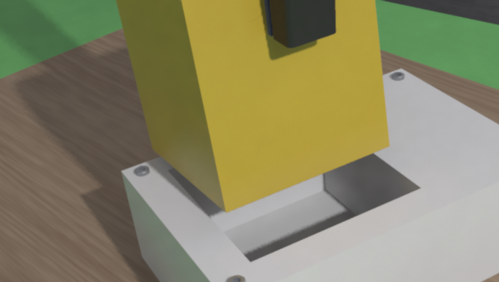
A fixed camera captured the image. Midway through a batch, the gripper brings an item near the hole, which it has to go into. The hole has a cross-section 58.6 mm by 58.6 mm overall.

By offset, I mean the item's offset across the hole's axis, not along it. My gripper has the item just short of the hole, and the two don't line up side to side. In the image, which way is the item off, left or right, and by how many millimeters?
Left, 6.1 mm
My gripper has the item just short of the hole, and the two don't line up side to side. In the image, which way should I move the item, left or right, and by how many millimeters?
Right, 6.1 mm
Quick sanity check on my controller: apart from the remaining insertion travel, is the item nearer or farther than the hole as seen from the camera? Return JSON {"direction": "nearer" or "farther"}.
{"direction": "farther"}
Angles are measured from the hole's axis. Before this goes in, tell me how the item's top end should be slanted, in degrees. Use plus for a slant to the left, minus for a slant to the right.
-2°
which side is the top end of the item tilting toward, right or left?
left
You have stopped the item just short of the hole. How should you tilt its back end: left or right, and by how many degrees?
Right, 2°
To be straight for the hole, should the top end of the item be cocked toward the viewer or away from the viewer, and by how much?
Toward the viewer, 6°
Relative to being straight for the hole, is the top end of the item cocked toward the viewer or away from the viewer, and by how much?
Away from the viewer, 6°
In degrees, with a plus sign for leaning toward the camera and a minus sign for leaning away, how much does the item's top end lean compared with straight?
-6°
